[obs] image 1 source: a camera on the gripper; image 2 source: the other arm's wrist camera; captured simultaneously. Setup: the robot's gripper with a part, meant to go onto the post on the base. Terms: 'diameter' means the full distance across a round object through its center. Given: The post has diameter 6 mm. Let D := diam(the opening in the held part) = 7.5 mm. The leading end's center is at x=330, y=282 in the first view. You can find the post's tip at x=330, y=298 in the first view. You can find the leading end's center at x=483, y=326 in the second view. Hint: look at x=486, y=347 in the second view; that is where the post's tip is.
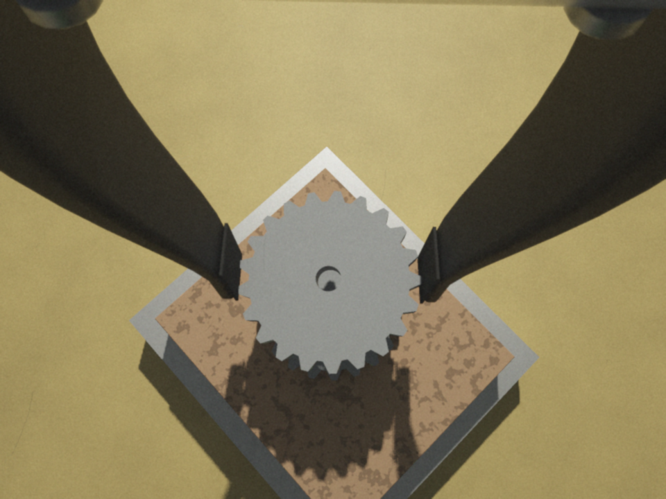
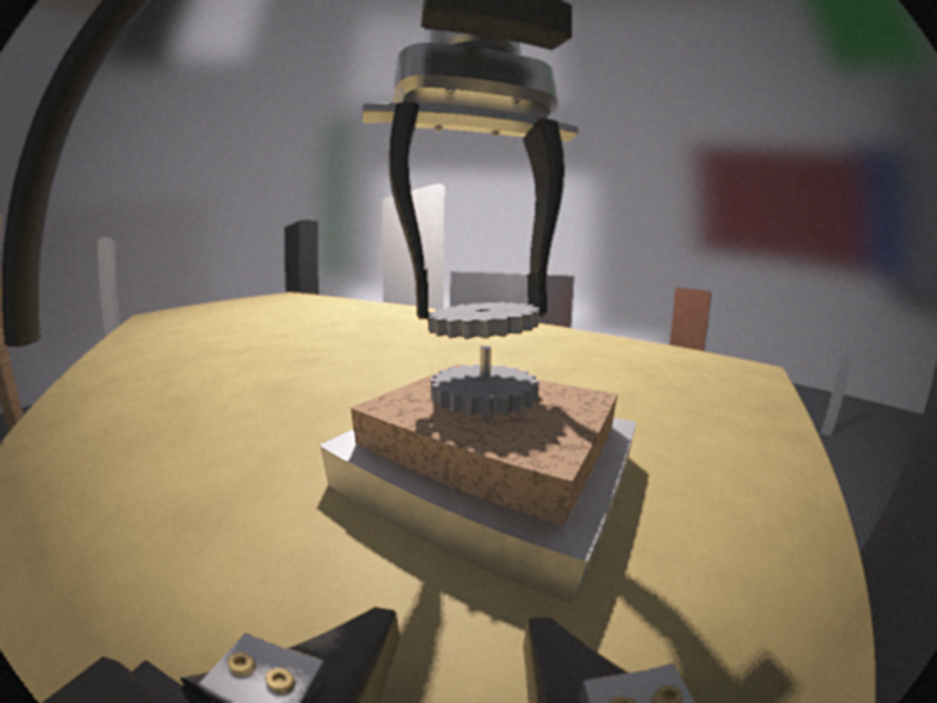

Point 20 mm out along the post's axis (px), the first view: x=331, y=290
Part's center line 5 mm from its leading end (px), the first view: x=329, y=279
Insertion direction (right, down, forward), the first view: [-0.01, 0.21, 0.98]
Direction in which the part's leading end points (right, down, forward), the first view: [0.07, 0.21, 0.98]
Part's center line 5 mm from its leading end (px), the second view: x=482, y=315
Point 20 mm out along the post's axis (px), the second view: x=486, y=305
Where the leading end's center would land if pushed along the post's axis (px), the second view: x=483, y=345
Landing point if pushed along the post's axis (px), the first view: x=330, y=286

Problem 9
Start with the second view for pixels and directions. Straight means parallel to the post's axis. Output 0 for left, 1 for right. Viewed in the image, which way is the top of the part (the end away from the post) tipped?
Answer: 0

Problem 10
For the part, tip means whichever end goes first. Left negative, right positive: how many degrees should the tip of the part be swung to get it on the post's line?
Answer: -4.2°

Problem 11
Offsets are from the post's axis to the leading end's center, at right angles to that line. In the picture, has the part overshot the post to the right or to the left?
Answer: It has overshot to the left.

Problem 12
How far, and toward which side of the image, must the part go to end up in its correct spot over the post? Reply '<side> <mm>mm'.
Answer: right 1mm

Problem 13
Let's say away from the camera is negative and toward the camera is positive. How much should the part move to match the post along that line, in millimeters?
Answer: +4 mm

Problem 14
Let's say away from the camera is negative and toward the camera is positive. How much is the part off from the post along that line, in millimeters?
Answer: -4 mm

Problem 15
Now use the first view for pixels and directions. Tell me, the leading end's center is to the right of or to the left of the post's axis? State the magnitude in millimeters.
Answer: 0 mm
